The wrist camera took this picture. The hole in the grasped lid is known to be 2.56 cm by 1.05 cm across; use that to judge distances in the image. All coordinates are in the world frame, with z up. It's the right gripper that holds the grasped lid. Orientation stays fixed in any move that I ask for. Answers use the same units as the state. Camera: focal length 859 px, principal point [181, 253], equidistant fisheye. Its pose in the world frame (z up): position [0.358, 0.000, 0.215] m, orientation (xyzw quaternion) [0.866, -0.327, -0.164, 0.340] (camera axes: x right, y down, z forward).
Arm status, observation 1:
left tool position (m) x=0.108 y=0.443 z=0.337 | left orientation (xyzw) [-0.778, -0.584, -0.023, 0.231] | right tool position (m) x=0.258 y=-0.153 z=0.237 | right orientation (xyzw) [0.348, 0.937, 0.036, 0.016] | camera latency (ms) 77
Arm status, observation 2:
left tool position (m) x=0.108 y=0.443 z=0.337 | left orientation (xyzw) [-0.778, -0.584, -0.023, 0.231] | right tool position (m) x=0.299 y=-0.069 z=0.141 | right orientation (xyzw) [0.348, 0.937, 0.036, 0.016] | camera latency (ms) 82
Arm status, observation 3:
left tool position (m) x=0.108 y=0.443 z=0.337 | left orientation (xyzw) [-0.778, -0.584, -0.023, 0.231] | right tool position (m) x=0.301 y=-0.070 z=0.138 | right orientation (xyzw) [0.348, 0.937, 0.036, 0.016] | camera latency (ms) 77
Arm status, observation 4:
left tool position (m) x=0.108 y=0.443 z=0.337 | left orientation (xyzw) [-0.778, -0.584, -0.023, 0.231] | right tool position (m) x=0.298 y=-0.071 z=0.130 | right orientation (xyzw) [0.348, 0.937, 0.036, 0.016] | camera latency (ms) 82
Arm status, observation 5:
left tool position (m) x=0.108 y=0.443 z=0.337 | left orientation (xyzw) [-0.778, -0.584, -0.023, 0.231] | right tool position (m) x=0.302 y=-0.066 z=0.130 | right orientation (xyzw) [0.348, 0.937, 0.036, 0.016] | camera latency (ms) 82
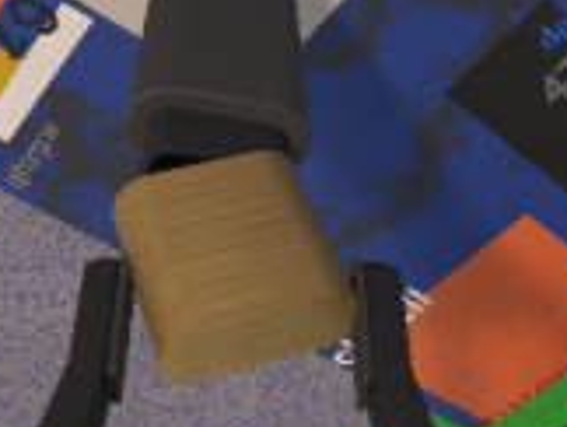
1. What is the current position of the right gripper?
x=0.302 y=-0.066 z=0.130

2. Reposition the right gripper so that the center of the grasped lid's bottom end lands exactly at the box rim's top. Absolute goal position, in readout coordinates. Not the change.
x=0.302 y=-0.068 z=0.125

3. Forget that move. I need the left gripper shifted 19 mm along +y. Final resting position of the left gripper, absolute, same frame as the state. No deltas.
x=0.108 y=0.462 z=0.337
